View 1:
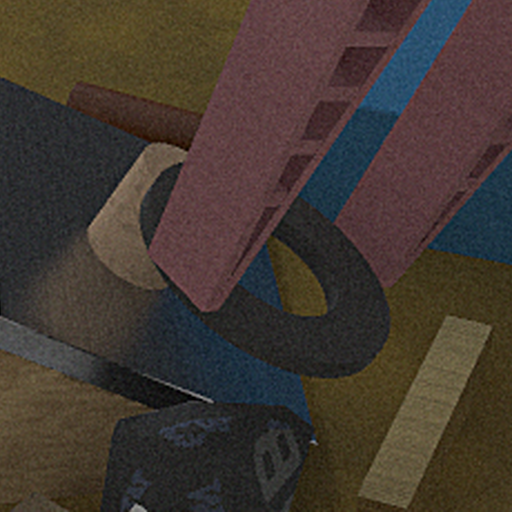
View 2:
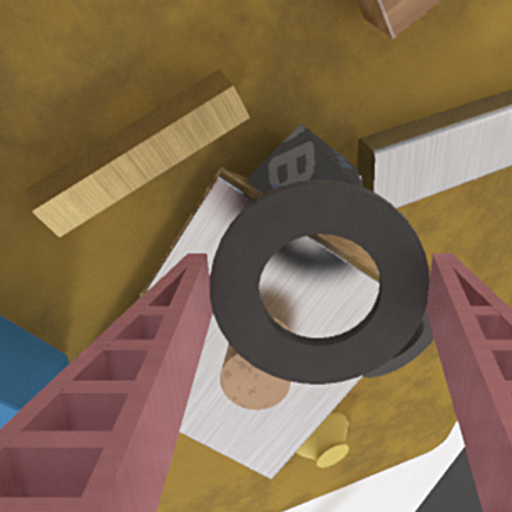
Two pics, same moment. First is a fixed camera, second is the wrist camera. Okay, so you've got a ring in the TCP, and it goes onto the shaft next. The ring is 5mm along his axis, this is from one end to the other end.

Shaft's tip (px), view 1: (186, 177)
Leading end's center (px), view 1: (260, 274)
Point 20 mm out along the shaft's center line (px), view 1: (234, 111)
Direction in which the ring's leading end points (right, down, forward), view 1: [-0.52, 0.76, 0.39]
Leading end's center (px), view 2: (319, 285)
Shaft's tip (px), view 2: (255, 381)
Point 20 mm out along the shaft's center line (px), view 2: (248, 421)
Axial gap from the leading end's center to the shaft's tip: 10.0 mm
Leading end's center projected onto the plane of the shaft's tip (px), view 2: (319, 270)
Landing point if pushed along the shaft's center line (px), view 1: (234, 308)
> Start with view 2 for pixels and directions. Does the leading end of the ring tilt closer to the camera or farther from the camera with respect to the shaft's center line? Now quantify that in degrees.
1° farther
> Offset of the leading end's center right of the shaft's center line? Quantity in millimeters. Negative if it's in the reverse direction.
+16.0
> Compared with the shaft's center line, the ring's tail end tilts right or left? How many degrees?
3° right
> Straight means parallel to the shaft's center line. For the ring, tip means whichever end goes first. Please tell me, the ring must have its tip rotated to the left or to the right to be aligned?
To the right.
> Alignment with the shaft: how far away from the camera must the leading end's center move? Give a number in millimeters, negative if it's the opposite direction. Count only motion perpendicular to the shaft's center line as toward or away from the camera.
+40.1
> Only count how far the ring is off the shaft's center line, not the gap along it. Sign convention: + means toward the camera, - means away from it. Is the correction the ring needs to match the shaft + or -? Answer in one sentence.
The correction is -.
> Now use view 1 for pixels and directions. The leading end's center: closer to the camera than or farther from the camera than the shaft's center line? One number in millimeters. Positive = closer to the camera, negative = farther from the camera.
+35.1
